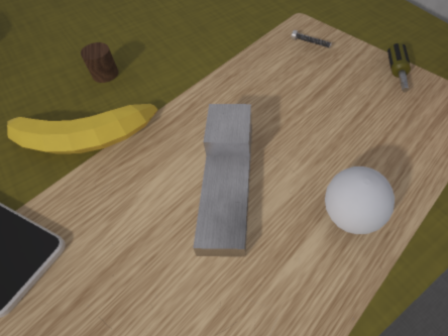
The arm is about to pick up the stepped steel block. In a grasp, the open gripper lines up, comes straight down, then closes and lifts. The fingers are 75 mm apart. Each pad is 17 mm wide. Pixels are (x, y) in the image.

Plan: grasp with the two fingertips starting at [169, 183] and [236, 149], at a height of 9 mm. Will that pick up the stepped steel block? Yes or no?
No
